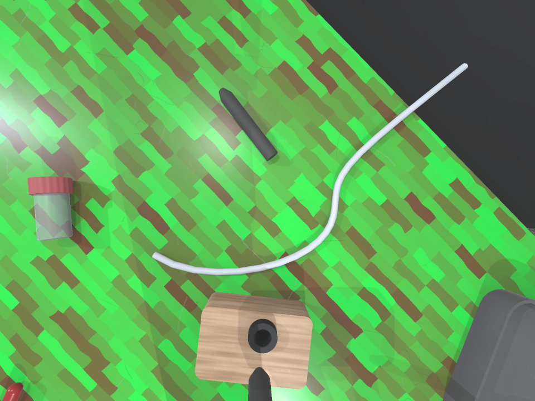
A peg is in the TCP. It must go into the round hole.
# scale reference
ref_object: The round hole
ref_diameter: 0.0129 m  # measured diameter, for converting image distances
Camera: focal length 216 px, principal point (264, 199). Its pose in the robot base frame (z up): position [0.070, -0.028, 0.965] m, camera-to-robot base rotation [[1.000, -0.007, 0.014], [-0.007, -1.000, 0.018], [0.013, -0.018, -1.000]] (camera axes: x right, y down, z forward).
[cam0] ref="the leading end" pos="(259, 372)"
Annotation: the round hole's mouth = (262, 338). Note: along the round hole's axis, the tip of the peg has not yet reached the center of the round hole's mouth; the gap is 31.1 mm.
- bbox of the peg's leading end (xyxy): [254, 367, 264, 377]
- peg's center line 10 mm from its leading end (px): (259, 385)
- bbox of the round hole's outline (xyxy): [254, 329, 271, 346]
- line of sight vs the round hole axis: 32 deg
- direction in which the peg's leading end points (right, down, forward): [-0.05, 0.06, 1.00]
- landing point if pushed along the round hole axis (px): (259, 340)
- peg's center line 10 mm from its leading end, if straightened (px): (258, 386)
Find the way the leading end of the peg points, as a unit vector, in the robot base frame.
[-0.03, -0.04, -1.00]
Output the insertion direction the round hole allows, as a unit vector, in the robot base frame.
[0.00, 0.00, -1.00]
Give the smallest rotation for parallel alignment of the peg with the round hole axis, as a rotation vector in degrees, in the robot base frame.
[3, -2, 0]
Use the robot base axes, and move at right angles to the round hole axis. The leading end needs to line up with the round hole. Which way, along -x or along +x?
+x
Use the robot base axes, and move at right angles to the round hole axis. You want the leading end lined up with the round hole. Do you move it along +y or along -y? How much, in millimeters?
1.3 mm +y
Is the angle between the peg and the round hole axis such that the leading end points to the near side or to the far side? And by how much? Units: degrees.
3 deg to the far side
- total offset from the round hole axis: 2.7 mm
